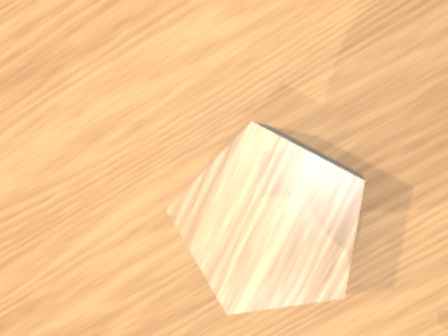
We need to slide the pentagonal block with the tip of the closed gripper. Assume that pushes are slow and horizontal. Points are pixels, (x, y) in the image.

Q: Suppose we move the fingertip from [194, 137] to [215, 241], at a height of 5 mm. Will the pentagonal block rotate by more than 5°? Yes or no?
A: Yes
